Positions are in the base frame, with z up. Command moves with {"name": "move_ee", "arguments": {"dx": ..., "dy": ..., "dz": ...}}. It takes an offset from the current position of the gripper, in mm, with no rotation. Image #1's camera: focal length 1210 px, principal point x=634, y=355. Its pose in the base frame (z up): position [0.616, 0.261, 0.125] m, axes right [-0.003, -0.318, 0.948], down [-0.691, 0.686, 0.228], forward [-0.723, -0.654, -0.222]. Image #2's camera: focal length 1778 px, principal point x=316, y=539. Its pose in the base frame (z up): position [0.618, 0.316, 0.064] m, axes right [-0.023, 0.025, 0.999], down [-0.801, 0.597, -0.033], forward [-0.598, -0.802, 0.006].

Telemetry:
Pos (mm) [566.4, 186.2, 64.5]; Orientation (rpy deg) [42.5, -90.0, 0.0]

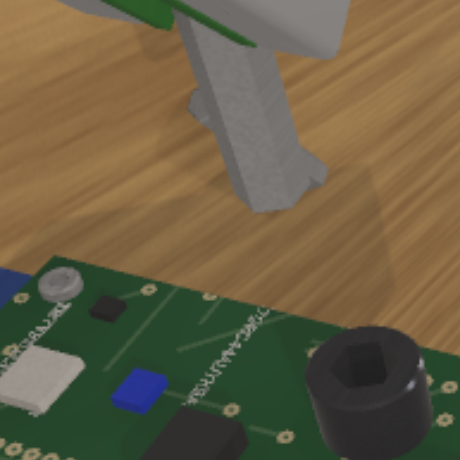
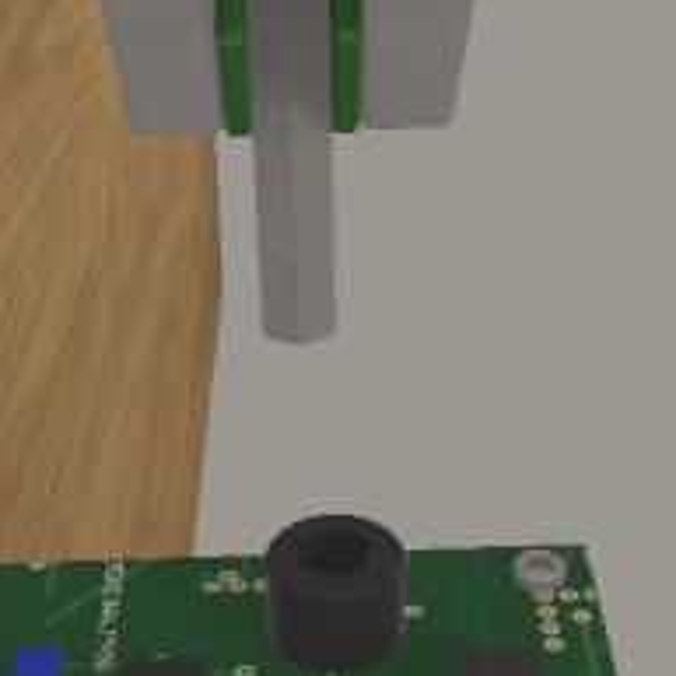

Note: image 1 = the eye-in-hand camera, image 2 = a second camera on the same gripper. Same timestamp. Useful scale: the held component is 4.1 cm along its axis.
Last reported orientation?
[42.5, -90.0, 0.0]

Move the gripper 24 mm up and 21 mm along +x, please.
{"name": "move_ee", "arguments": {"dx": 21.0, "dy": 0.0, "dz": 24.0}}

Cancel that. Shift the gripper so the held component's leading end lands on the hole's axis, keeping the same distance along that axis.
{"name": "move_ee", "arguments": {"dx": 0.0, "dy": -3.7, "dz": 2.6}}
